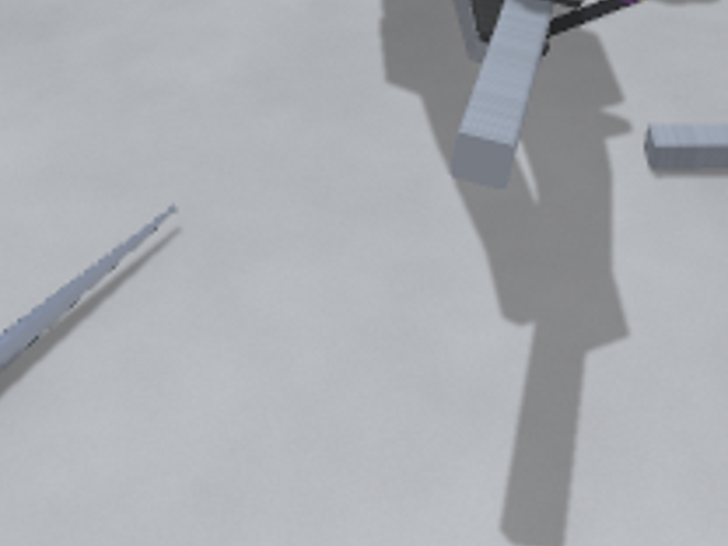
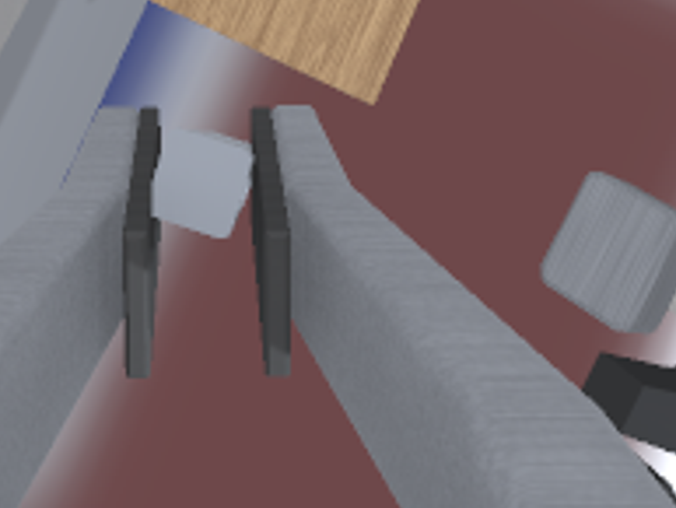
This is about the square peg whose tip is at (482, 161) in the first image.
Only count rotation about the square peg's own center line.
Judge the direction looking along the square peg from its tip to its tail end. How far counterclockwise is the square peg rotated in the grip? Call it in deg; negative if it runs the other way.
18
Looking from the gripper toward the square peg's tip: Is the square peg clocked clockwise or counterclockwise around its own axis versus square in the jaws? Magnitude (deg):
clockwise, 18°
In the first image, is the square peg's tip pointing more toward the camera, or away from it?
toward
